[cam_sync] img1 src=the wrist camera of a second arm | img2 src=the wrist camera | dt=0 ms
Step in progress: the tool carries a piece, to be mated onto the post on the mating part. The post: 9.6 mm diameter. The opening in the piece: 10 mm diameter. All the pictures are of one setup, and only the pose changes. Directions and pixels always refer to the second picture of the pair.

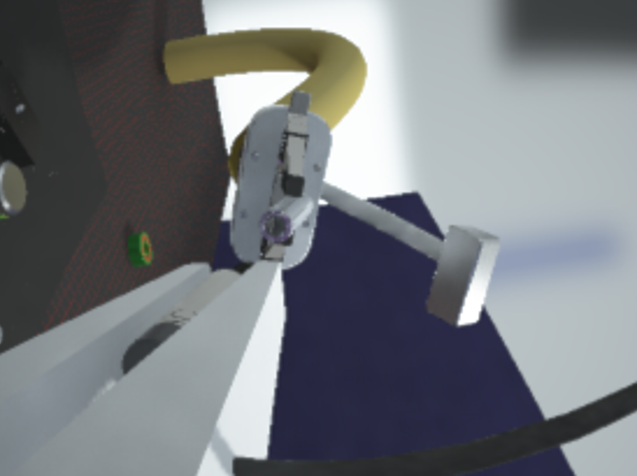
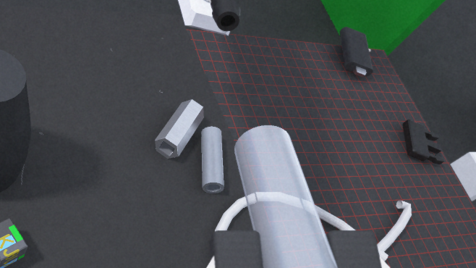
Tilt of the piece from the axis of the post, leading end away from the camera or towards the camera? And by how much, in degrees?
away, 1°
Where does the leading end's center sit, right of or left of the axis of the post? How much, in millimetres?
right, 3 mm
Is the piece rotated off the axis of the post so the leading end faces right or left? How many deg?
left, 3°
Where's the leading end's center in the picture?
(262, 145)
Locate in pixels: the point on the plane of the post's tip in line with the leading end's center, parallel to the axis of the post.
(237, 31)
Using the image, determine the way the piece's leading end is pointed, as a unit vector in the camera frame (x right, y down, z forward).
[-0.04, -0.68, 0.73]

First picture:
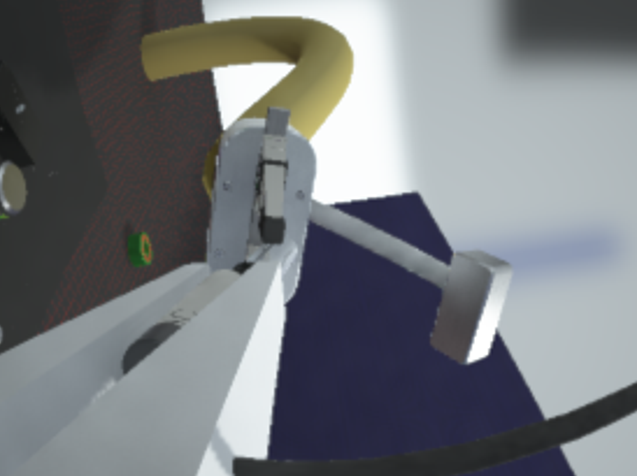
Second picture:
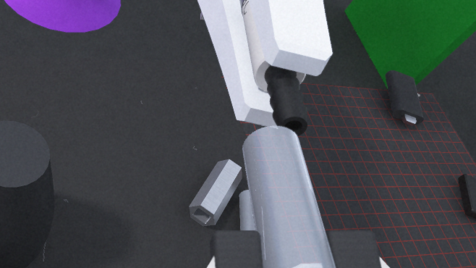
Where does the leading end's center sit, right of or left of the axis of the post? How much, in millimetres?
left, 7 mm
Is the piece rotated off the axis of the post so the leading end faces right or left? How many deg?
left, 1°
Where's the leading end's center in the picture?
(270, 146)
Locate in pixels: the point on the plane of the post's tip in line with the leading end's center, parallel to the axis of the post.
(266, 127)
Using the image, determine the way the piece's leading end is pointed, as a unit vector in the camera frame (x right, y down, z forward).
[0.02, -0.67, 0.74]
